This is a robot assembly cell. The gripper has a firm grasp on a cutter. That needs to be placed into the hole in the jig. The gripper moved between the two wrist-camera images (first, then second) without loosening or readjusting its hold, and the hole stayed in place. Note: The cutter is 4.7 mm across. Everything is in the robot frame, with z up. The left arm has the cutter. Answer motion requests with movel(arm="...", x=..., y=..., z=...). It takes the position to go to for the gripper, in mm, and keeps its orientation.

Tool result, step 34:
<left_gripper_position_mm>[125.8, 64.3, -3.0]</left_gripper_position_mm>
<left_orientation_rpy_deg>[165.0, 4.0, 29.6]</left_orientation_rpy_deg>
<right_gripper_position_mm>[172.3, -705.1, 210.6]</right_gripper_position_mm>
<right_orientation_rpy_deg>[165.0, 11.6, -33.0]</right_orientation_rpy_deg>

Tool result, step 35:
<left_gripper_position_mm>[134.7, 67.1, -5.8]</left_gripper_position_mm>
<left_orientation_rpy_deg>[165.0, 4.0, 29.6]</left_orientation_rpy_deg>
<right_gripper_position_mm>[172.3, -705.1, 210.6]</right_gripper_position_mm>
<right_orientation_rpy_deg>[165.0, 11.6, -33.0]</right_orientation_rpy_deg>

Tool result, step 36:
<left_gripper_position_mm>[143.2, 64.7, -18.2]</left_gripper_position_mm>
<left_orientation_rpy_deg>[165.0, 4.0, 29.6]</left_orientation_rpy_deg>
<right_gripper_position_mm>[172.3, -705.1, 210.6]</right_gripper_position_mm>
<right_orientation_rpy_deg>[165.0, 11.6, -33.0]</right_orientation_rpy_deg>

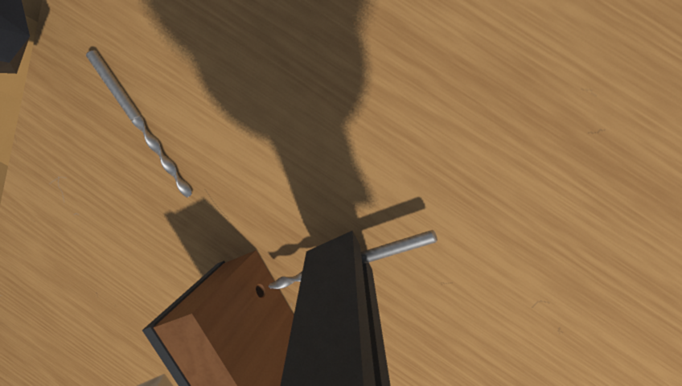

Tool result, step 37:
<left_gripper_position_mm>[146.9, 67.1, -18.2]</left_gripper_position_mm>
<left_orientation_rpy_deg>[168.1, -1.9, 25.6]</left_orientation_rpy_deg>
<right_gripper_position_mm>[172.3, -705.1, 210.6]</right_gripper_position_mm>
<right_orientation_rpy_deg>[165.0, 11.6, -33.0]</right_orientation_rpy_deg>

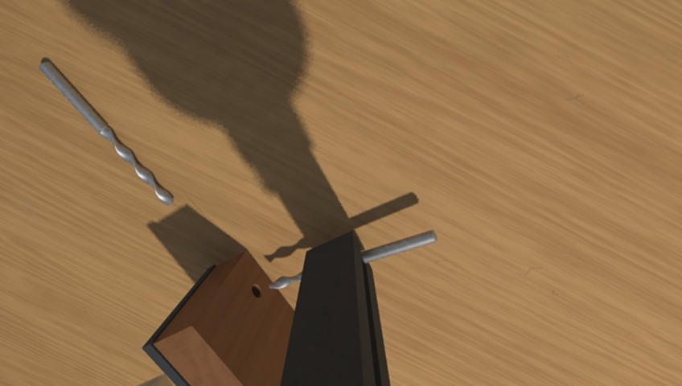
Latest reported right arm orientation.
[165.0, 11.6, -33.0]

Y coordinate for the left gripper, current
67.1 mm

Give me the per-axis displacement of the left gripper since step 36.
[3.7, 2.4, 0.0]
